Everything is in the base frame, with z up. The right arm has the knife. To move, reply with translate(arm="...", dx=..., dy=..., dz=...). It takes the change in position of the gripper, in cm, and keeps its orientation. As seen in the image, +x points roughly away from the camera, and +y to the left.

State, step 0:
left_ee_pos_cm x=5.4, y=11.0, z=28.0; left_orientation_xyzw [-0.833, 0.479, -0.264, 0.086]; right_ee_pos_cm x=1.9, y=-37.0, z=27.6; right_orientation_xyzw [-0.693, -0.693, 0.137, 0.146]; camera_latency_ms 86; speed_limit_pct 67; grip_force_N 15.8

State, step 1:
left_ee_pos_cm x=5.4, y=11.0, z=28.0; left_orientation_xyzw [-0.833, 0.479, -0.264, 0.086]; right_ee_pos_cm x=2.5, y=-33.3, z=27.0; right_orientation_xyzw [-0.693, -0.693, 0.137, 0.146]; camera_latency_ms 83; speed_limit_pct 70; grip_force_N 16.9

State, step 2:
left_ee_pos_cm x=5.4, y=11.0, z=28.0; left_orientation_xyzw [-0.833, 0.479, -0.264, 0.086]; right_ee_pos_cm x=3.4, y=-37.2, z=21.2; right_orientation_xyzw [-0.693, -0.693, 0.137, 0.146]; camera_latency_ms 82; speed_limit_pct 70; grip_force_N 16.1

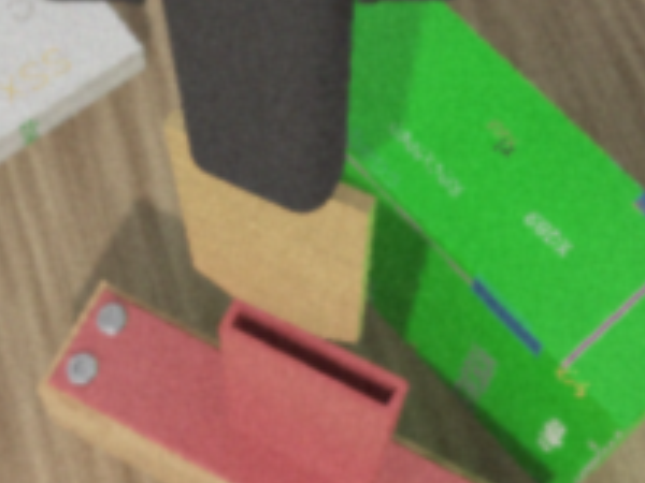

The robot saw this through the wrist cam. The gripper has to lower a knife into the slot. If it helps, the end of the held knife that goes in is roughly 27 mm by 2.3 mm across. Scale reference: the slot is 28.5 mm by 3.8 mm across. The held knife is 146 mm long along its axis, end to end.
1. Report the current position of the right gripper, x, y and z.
x=3.4, y=-37.2, z=21.2

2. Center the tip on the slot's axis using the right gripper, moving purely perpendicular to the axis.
translate(arm="right", dx=-0.4, dy=-0.6, dz=0.0)

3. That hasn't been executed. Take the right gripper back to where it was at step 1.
translate(arm="right", dx=-0.9, dy=3.9, dz=5.8)
